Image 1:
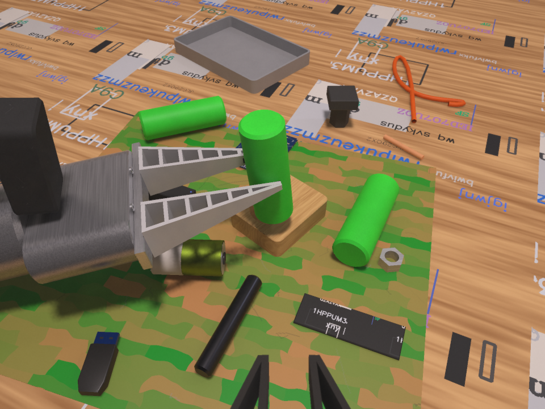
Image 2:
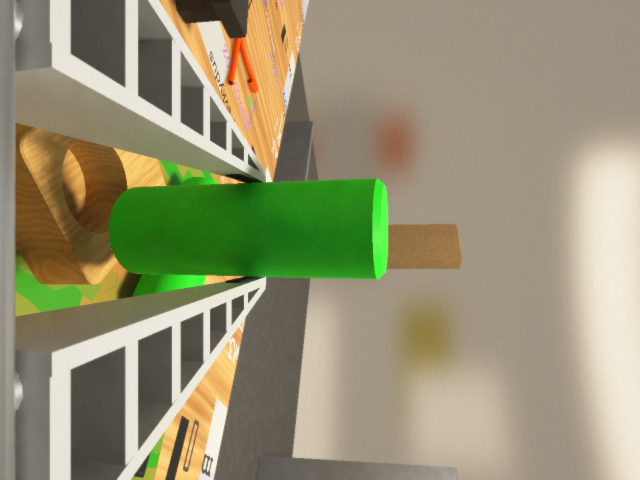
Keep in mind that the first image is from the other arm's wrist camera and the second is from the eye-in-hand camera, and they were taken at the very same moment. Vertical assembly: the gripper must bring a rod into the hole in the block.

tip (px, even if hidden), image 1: x=274, y=210
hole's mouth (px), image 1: x=270, y=208
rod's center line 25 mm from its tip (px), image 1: x=270, y=187
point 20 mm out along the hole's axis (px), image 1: x=270, y=190
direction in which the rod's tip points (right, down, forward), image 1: [0.10, 0.66, 0.74]
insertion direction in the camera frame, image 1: [-0.01, 0.69, 0.72]
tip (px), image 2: x=135, y=230
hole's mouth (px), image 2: x=98, y=184
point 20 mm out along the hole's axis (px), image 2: x=154, y=183
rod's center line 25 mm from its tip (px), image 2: x=204, y=230
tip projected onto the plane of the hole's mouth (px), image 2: x=97, y=231
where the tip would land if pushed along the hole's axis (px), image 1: x=273, y=223
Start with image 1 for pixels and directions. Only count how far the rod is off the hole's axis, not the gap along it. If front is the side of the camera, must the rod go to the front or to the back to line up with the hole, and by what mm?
To the back, 15.3 mm.
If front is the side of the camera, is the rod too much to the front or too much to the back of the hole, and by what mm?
Too much to the front, 15.3 mm.
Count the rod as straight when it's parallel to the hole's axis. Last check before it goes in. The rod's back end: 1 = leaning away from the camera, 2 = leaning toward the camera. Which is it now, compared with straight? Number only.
2
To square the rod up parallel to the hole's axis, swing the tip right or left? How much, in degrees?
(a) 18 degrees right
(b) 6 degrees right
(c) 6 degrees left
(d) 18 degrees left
c
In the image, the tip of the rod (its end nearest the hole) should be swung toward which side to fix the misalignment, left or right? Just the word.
left
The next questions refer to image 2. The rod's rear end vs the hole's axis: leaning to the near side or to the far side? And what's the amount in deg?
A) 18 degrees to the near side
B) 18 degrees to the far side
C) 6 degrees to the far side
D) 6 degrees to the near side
D
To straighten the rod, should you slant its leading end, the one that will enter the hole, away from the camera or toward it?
toward
